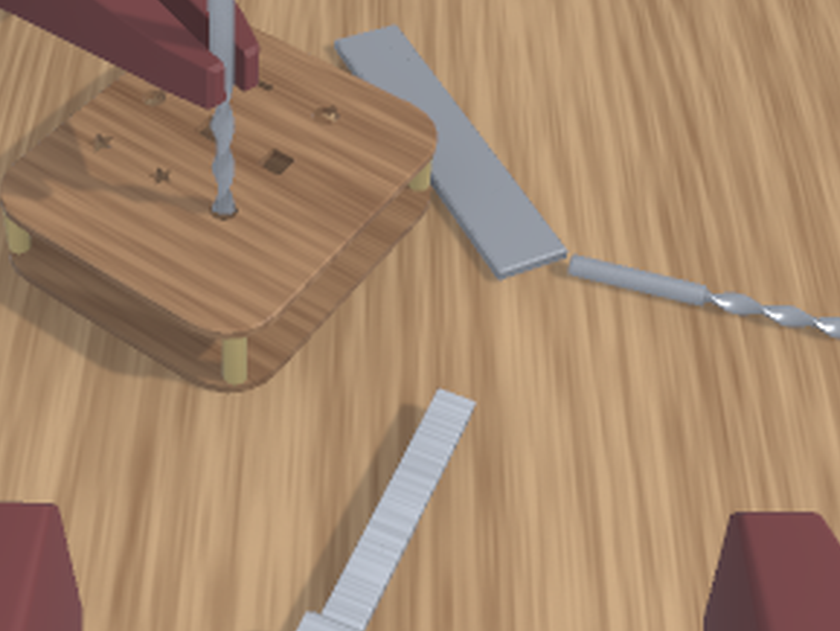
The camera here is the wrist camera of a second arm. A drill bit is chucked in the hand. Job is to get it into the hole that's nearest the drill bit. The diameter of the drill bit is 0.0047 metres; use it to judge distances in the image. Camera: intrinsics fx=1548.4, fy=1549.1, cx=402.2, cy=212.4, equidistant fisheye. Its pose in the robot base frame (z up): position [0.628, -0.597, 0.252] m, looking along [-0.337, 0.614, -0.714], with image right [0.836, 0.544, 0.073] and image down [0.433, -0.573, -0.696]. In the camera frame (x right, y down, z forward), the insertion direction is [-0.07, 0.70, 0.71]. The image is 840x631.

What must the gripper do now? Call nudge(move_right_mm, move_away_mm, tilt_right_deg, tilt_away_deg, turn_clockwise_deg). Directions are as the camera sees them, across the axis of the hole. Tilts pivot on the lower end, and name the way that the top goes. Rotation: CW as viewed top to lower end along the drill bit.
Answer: nudge(0.1, 0.1, 0, 0, 0)
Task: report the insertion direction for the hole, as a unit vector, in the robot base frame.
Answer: [0.00, 0.00, -1.00]
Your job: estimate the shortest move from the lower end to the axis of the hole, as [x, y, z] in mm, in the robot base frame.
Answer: [0.0, 0.1, 0.0]
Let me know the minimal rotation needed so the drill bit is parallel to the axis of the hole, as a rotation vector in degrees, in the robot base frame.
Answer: [0, 0, 0]
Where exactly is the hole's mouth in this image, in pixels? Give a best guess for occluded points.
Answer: (223, 210)
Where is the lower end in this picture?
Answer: (223, 210)
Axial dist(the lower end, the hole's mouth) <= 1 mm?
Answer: yes
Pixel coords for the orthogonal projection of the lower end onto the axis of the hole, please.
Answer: (223, 209)
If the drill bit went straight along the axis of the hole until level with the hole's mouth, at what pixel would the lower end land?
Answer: (223, 210)
